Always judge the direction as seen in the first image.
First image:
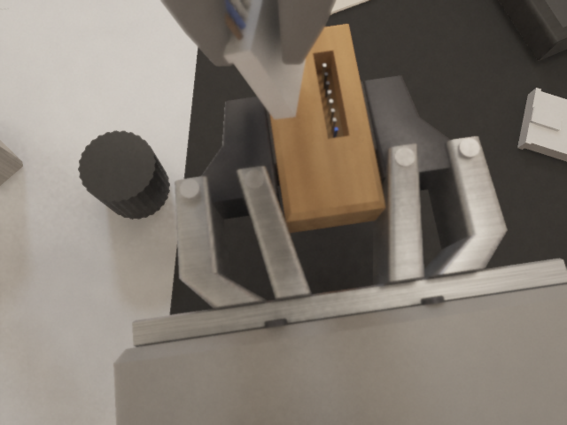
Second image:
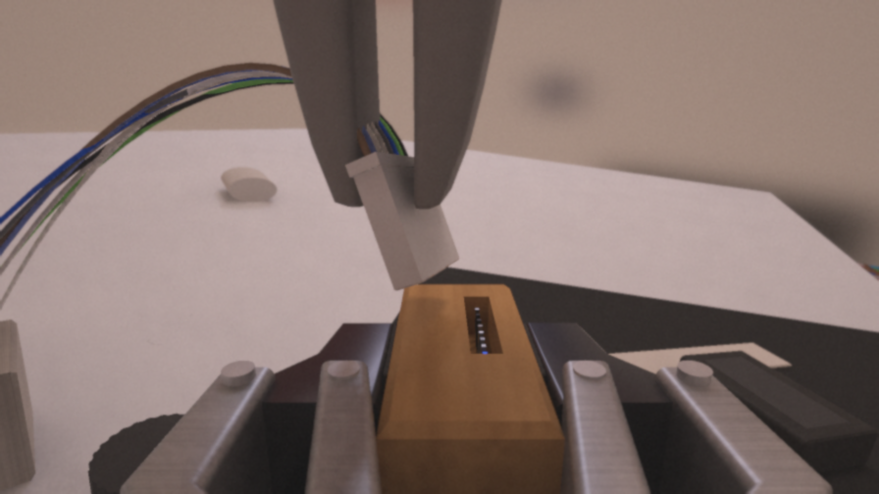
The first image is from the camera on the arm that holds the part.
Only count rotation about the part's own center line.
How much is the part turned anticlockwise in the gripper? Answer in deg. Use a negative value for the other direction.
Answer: -9
